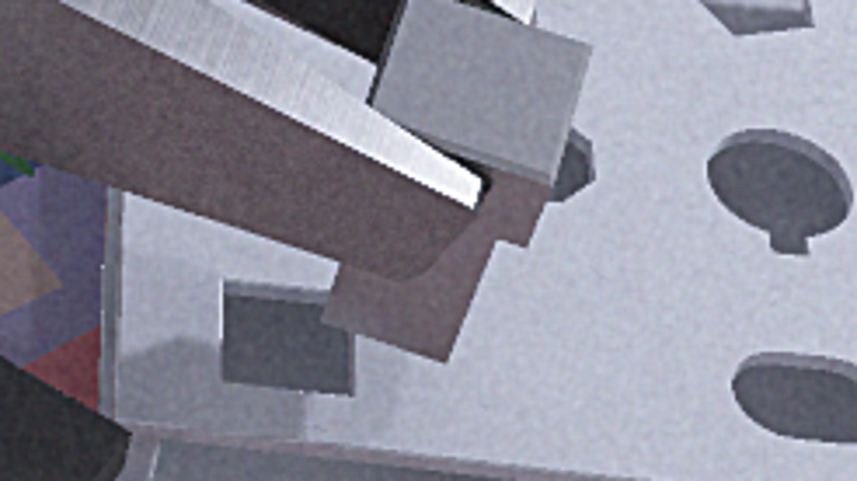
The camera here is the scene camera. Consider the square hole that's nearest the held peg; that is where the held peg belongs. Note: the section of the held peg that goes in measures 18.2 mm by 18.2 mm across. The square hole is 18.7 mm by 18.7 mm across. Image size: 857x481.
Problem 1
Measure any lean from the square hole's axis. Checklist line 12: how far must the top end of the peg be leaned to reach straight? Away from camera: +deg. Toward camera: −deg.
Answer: 3°

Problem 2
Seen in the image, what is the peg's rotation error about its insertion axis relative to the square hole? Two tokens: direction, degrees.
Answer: clockwise 15

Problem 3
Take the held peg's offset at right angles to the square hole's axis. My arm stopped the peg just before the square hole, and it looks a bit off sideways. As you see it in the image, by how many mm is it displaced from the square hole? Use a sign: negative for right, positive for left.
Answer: -13.0 mm

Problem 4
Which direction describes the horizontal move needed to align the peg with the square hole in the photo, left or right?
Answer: Left
